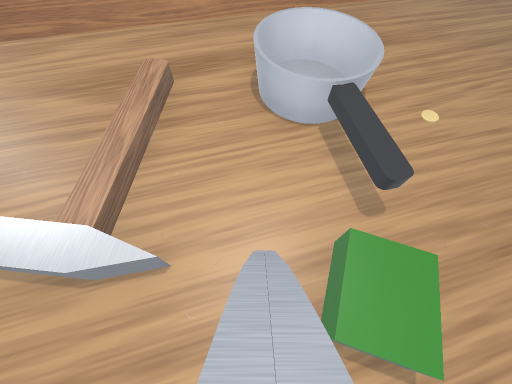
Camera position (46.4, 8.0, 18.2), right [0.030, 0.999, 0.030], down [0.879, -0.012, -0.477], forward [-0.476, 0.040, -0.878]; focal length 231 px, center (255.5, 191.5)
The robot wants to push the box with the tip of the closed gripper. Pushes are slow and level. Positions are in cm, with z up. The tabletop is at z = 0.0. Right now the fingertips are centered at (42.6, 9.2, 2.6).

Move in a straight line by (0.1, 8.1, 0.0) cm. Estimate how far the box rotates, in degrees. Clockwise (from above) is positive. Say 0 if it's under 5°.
40

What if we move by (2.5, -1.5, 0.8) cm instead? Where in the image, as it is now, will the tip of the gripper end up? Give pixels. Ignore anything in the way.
(240, 293)
